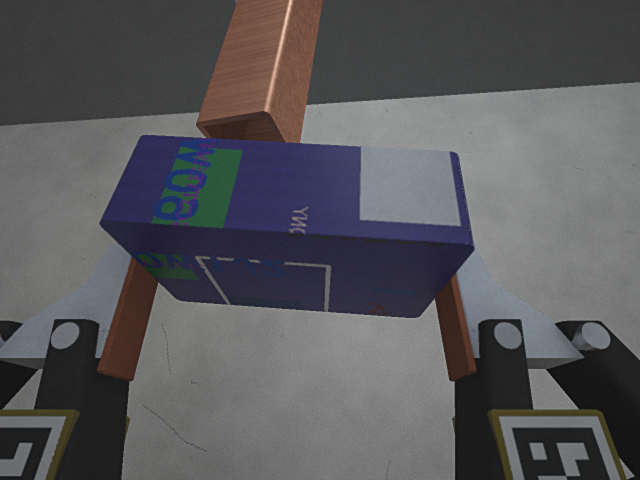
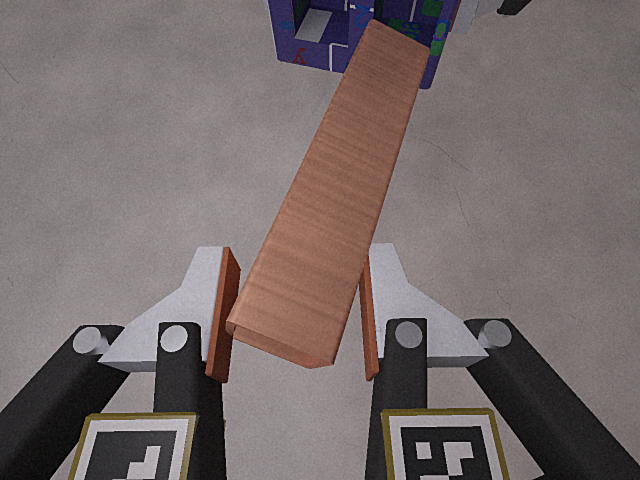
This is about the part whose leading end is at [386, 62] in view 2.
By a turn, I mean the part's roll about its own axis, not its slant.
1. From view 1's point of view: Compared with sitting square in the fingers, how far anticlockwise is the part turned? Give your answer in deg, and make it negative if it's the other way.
17

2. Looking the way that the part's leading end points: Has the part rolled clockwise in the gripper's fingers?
Yes

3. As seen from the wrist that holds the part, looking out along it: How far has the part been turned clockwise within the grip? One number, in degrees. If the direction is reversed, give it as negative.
17

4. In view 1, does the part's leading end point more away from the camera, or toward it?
Toward
